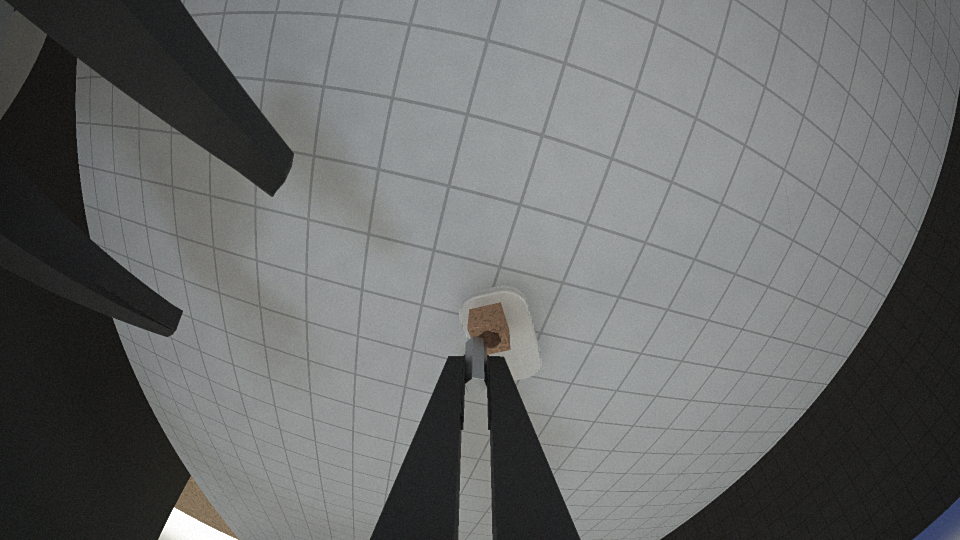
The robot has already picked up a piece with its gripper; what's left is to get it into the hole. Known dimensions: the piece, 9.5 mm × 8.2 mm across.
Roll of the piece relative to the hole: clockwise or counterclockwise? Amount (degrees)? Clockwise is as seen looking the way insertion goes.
1° counterclockwise
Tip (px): [476, 343]
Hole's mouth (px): [489, 340]
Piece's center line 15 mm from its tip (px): [476, 366]
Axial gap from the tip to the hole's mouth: 2.0 mm
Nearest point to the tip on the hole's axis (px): [489, 343]
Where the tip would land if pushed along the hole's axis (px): [476, 340]
